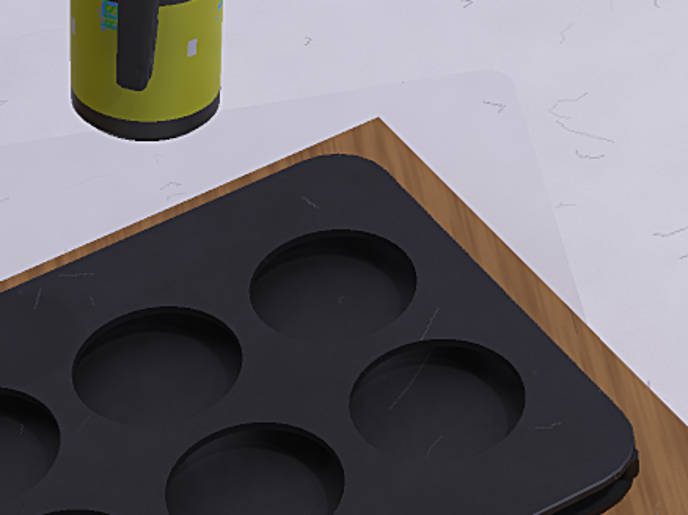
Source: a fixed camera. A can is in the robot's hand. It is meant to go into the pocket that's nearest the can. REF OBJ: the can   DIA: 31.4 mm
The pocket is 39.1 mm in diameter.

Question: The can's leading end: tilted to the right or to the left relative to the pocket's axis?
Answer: left

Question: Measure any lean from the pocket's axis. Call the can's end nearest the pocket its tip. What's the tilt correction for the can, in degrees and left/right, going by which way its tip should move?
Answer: 9° right

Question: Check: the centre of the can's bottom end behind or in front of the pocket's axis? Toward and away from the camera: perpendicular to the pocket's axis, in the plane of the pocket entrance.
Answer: behind

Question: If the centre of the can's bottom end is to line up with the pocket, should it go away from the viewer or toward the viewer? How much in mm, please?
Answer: toward, 9.4 mm

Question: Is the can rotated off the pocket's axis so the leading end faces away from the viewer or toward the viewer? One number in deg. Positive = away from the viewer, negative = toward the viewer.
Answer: -5

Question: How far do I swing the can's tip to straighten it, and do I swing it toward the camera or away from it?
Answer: 5°, away from the camera
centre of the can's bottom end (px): (145, 106)
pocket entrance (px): (157, 364)
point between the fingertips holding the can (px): (155, 21)
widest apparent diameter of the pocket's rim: 172 px
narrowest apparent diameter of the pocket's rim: 117 px
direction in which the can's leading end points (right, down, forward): [-0.06, 0.76, 0.65]
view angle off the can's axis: 58 degrees
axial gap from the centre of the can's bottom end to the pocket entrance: 65.2 mm
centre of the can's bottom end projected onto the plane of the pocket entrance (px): (185, 331)
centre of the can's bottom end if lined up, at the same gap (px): (114, 139)
